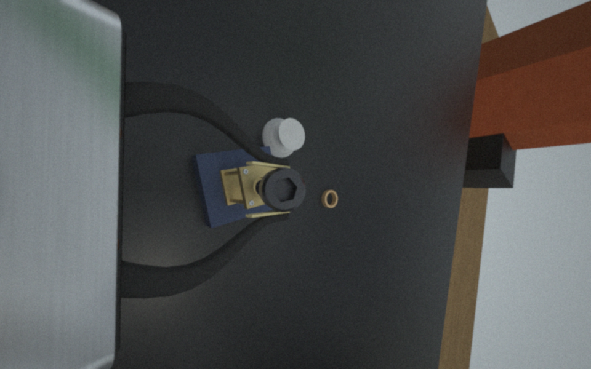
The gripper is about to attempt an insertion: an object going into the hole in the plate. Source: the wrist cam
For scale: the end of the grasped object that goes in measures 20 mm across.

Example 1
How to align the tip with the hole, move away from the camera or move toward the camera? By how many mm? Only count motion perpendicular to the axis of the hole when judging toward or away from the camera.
0.9 mm toward
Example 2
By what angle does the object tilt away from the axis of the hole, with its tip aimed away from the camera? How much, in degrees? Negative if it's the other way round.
21
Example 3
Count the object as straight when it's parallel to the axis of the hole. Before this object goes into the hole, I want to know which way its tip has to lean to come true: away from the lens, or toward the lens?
Toward the lens
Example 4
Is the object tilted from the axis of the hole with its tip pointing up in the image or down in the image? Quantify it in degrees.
0°
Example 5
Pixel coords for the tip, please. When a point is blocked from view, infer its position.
(264, 187)
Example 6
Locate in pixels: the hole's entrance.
(261, 186)
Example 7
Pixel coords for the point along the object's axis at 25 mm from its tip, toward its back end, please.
(267, 188)
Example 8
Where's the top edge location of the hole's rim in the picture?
(261, 177)
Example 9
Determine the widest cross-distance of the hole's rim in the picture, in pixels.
18
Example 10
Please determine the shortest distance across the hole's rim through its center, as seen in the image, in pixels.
16
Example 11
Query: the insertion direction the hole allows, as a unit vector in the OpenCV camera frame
[-0.59, 0.01, 0.81]
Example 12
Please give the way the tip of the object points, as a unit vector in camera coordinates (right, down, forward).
[-0.27, 0.00, 0.96]
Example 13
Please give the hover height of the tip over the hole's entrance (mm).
3.6
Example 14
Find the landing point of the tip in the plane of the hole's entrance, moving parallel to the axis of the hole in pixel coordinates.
(262, 187)
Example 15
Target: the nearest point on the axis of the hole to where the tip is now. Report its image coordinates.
(263, 186)
